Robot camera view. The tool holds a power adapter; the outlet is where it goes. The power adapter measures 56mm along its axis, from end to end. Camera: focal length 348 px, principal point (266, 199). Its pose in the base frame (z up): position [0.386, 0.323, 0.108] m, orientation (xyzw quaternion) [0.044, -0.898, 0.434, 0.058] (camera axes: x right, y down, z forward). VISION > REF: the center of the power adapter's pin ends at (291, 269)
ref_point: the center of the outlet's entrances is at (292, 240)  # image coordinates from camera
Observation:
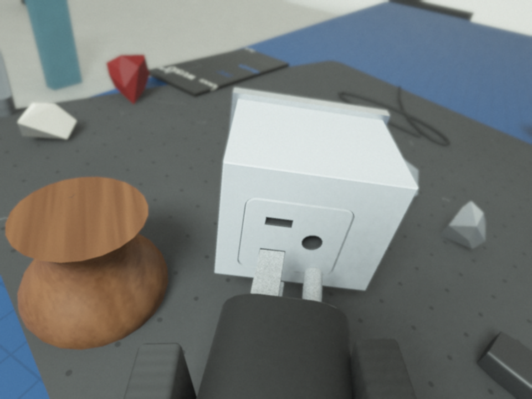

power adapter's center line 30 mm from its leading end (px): (277, 386)
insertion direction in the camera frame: [0.03, -0.62, 0.78]
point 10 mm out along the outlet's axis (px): (293, 266)
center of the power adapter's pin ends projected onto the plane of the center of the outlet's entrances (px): (290, 238)
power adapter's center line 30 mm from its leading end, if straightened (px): (295, 385)

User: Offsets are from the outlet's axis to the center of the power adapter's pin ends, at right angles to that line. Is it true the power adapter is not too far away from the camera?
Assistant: Yes

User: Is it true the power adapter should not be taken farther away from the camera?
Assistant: No

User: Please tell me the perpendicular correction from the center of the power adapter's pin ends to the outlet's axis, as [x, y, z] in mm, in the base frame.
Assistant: [-0.7, 0.0, -0.7]

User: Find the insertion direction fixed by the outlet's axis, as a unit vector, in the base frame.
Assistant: [0.00, -1.00, 0.00]

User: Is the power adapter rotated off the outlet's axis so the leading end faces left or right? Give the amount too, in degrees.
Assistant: right, 7 deg

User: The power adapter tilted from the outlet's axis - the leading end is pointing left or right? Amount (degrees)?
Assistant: right, 7 deg

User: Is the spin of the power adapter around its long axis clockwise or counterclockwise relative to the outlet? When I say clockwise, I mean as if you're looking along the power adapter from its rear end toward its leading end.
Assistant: counterclockwise

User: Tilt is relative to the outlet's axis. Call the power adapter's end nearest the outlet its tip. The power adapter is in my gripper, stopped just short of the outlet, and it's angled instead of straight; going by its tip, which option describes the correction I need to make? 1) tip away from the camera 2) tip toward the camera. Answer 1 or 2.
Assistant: 1

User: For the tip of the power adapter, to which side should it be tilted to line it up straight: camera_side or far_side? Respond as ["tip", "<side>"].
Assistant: ["tip", "far_side"]
